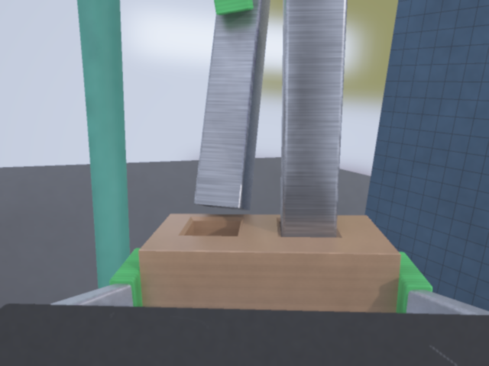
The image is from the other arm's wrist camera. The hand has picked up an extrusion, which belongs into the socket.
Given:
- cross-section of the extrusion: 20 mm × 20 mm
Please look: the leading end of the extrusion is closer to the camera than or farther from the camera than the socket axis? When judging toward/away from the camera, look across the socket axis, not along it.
farther
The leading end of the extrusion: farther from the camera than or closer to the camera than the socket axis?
farther
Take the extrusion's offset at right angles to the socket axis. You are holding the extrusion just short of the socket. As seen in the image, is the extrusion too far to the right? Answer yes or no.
Yes
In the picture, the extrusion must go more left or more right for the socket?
More left
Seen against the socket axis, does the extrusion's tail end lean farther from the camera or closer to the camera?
farther
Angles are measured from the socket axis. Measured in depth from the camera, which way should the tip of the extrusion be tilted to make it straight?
Away from the camera
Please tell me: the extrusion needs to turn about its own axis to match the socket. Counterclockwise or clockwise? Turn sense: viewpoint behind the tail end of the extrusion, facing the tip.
counterclockwise
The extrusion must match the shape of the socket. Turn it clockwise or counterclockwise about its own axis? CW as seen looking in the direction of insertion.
counterclockwise
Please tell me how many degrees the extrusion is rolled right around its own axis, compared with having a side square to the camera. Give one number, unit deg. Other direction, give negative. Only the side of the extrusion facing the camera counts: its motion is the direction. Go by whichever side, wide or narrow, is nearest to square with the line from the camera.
-16
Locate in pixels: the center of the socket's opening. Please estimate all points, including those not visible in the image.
(213, 225)
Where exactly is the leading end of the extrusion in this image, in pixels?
(223, 207)
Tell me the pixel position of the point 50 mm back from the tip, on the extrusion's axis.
(235, 95)
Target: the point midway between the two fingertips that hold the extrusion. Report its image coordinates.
(243, 12)
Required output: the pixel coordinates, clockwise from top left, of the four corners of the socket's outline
(193, 217), (241, 218), (237, 235), (182, 234)
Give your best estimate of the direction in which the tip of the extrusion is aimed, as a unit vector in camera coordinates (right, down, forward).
[-0.10, 0.99, -0.12]
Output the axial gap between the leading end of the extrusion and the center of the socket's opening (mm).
4 mm
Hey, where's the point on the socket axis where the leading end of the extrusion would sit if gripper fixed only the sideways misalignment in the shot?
(213, 215)
